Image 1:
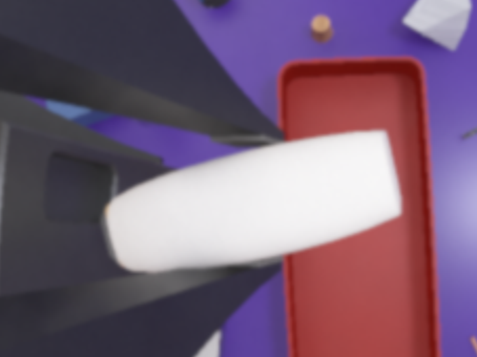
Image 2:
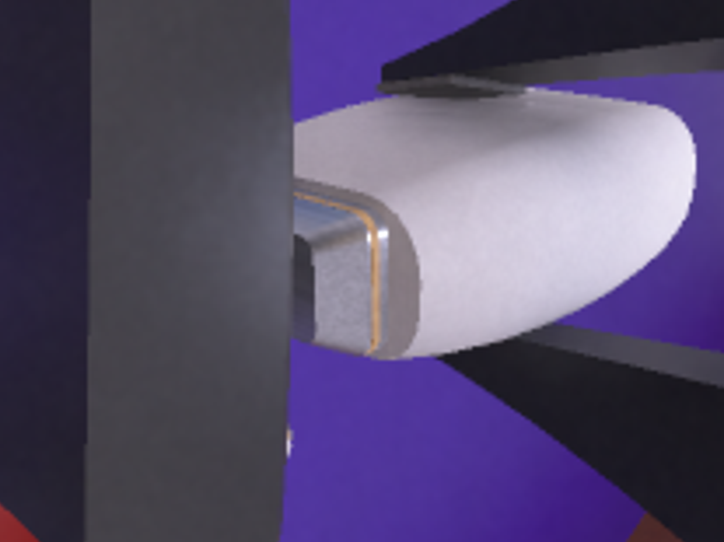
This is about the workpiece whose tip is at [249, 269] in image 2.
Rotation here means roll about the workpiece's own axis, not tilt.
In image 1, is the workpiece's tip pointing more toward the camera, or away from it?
away
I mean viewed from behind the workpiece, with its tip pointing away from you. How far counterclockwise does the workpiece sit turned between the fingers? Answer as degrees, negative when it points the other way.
9
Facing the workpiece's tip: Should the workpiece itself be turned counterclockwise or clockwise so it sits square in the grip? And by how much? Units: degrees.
counterclockwise, 9°
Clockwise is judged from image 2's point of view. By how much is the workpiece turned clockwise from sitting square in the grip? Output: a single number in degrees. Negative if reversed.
9
